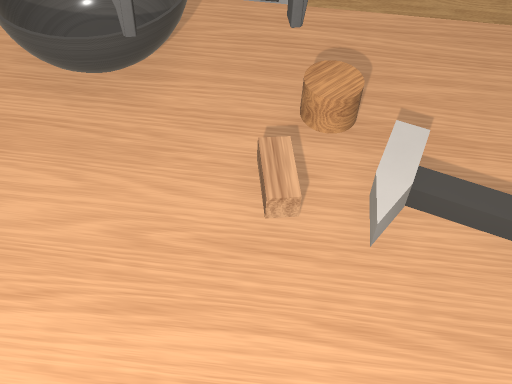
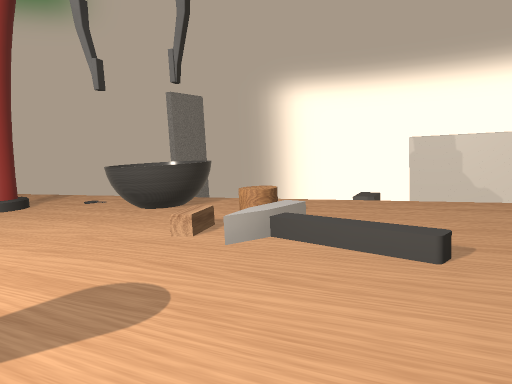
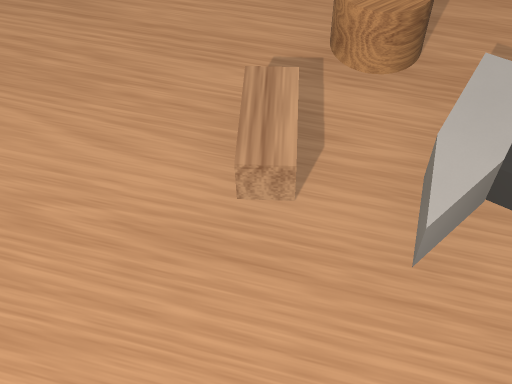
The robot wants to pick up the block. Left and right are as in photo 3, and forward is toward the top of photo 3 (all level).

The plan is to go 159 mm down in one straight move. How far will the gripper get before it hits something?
About 149 mm
